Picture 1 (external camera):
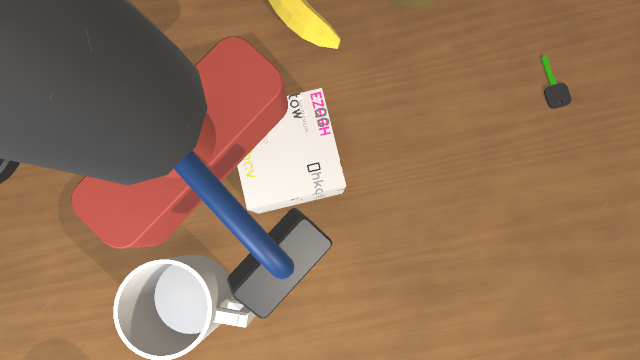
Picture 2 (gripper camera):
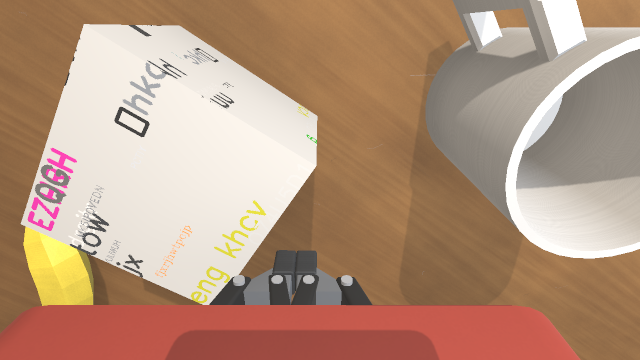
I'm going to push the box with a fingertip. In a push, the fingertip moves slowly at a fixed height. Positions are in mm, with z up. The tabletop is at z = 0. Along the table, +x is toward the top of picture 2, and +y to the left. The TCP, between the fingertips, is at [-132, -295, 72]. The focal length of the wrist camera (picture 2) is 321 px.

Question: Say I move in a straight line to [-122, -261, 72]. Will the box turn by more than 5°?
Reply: Yes.

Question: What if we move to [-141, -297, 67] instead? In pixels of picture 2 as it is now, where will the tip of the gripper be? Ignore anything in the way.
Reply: [302, 268]

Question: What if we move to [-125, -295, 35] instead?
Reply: [300, 206]
